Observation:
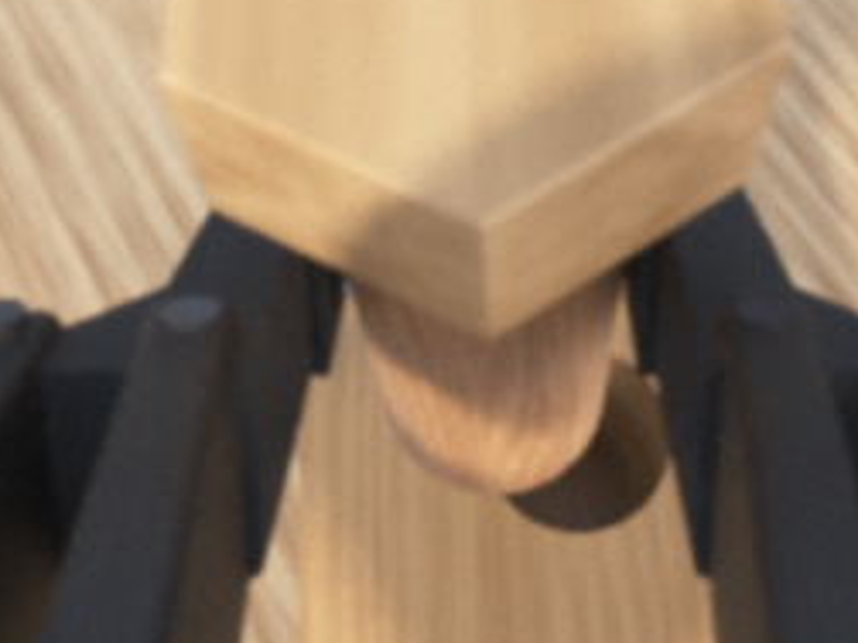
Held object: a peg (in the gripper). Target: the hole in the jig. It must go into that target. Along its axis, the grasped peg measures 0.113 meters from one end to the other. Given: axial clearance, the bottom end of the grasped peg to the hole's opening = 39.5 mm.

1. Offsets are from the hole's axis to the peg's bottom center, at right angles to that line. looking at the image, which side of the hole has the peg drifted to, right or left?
left
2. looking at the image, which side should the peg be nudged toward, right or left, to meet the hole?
right
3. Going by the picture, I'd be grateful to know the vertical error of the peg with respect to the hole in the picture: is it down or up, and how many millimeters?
Down, 3.6 mm
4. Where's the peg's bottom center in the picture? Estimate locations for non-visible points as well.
(493, 387)
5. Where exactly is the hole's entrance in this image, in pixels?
(576, 436)
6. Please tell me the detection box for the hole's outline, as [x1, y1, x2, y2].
[482, 346, 670, 533]
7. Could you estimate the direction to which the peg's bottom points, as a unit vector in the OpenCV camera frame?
[0.01, 0.49, 0.87]
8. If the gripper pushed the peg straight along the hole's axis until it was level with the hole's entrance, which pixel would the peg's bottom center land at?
(494, 458)
